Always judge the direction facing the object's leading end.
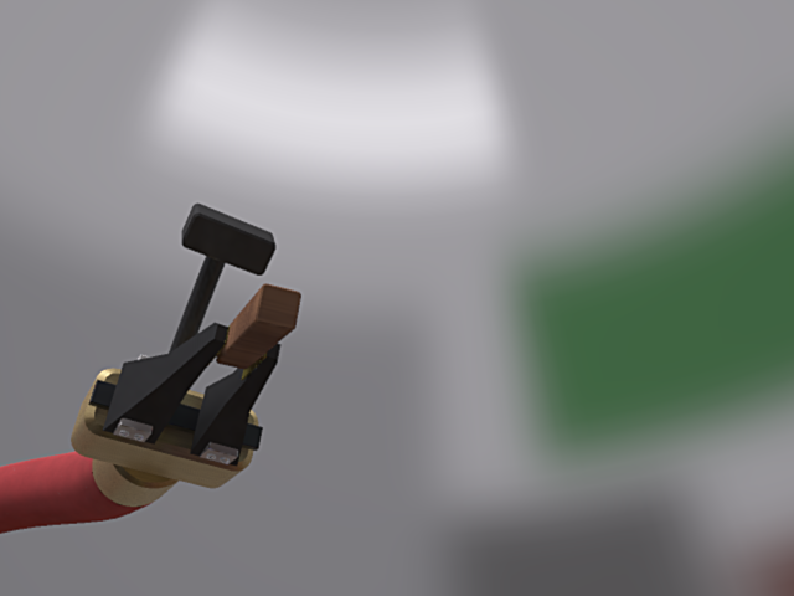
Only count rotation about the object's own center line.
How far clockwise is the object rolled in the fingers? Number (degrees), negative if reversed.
-4
